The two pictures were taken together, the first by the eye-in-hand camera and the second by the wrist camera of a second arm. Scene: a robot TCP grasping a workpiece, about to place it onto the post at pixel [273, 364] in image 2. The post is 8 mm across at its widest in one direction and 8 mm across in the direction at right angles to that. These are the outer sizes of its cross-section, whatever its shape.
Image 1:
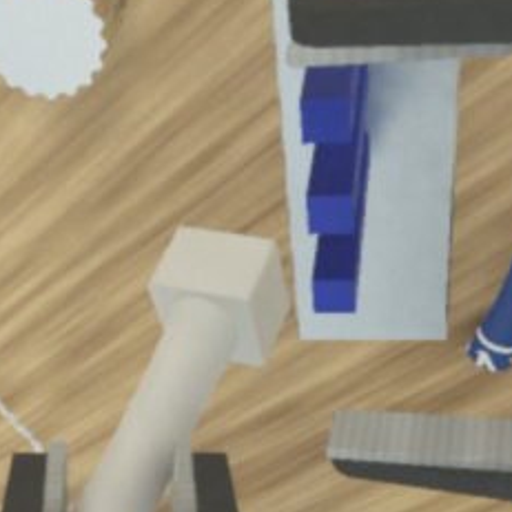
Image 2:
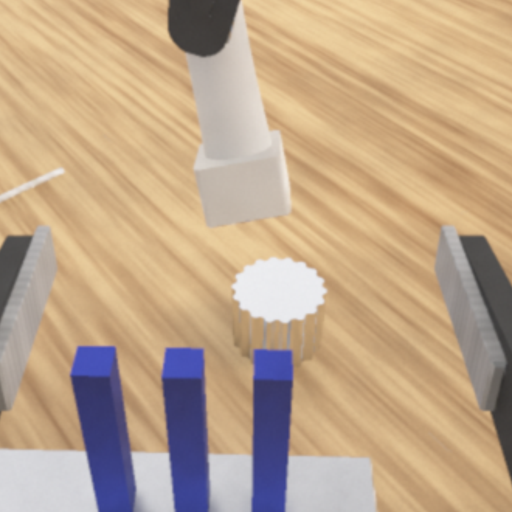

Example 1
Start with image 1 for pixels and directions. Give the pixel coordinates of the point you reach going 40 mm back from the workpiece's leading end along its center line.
(125, 490)
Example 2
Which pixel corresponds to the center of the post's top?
(325, 121)
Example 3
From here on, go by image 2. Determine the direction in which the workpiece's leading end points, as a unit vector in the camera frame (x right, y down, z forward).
[0.19, 0.90, 0.38]
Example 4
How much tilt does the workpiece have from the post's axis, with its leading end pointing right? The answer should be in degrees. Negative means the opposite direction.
12
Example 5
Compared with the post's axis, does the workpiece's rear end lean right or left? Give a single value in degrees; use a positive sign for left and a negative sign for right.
12
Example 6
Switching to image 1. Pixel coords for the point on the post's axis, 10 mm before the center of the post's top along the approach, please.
(320, 154)
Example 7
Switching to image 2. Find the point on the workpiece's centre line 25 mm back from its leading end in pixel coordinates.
(223, 77)
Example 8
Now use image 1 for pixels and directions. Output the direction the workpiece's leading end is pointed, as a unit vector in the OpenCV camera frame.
[0.41, -0.81, 0.42]
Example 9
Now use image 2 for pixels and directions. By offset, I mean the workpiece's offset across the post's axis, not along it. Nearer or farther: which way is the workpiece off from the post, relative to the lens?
Farther
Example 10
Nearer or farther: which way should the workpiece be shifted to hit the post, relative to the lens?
Nearer
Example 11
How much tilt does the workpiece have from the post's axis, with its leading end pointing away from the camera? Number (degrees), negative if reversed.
-15
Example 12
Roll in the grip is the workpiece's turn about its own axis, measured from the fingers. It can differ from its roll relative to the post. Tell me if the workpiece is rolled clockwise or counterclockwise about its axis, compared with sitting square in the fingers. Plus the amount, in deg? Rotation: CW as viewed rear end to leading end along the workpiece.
counterclockwise, 17 deg
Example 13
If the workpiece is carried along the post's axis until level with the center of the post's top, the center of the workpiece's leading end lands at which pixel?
(249, 324)
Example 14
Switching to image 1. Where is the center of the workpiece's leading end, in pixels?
(235, 267)
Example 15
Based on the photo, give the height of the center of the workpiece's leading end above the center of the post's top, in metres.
0.0321 m
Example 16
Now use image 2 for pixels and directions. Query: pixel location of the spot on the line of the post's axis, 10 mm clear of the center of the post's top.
(274, 330)
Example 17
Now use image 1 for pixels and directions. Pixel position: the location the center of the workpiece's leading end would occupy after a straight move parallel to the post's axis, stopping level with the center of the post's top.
(261, 152)
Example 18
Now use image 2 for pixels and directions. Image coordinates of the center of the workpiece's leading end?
(249, 205)
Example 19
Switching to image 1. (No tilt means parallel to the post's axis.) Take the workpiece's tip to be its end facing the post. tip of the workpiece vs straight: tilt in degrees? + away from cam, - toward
-15°
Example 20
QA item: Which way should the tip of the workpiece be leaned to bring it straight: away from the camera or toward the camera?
The tip should be leaned 15° away from the camera.
